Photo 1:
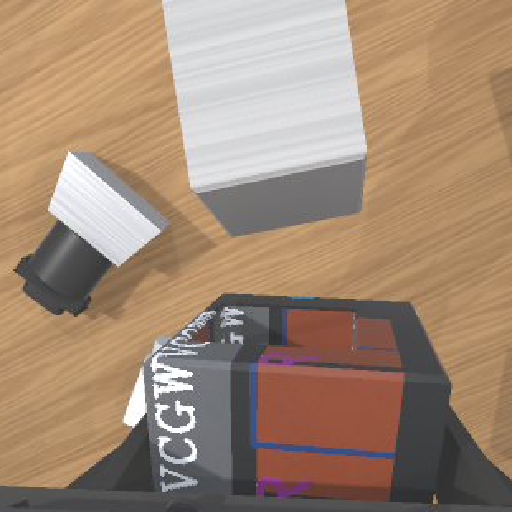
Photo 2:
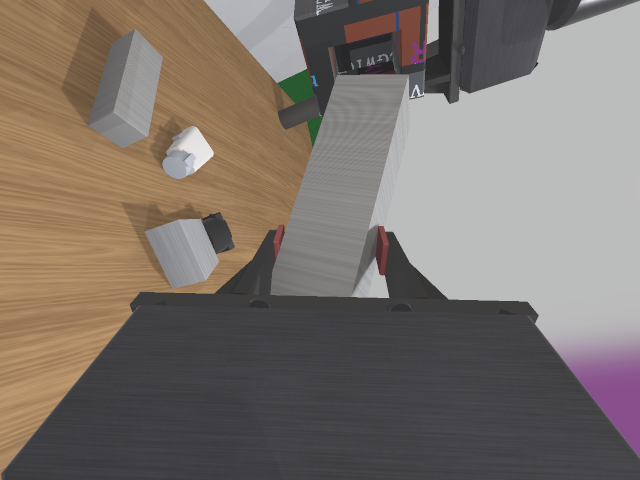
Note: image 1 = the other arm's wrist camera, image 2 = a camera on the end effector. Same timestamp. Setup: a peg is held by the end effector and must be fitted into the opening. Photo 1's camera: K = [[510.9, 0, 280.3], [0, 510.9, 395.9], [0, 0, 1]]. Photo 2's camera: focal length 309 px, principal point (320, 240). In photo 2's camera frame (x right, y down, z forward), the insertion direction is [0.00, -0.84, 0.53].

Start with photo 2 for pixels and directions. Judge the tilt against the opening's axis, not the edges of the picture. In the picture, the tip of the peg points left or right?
right
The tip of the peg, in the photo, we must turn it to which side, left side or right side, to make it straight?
left
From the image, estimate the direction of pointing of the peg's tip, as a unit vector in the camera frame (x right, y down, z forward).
[0.28, -0.93, 0.25]
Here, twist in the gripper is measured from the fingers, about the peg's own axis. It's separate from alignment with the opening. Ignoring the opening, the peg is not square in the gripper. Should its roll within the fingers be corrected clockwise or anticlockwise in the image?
Clockwise
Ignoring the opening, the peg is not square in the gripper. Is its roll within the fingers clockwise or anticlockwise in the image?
Anticlockwise
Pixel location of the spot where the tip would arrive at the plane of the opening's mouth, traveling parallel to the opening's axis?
(371, 70)
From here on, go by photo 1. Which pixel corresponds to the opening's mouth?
(280, 322)
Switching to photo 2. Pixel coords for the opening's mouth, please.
(367, 73)
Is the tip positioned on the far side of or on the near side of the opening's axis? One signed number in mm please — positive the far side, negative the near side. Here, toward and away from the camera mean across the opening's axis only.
-1.1
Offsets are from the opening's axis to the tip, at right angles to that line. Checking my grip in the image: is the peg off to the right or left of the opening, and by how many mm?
Right, 2.0 mm
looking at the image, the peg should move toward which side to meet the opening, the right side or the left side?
the left side
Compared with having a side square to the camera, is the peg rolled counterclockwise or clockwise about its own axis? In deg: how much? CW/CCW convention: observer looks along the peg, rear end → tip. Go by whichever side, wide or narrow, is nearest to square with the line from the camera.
Counterclockwise, 18.4 degrees
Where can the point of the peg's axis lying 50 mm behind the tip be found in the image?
(349, 195)
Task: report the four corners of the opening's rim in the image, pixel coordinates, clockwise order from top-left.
(329, 48), (400, 30), (401, 95), (341, 108)
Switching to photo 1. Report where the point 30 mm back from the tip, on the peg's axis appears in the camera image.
(265, 54)
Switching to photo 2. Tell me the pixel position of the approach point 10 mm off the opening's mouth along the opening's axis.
(369, 84)
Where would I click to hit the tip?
(376, 100)
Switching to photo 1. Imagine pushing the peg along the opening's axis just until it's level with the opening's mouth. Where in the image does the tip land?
(284, 325)
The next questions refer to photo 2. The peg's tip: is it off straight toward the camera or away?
Toward, by 11.9°.
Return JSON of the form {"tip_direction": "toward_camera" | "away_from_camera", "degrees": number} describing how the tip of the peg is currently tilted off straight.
{"tip_direction": "toward_camera", "degrees": 11.9}
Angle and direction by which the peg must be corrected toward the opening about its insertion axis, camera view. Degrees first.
1.5° clockwise
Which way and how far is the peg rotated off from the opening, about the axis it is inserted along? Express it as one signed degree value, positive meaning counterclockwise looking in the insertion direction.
+1.5°
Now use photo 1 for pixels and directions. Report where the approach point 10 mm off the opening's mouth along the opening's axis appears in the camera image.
(281, 277)
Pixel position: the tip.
(287, 204)
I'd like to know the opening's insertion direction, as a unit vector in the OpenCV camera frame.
[-0.02, 0.92, 0.39]
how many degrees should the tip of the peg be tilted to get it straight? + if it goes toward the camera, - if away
-21.6°
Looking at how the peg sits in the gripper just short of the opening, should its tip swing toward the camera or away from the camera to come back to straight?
Its tip should swing 21.6° away from the camera.
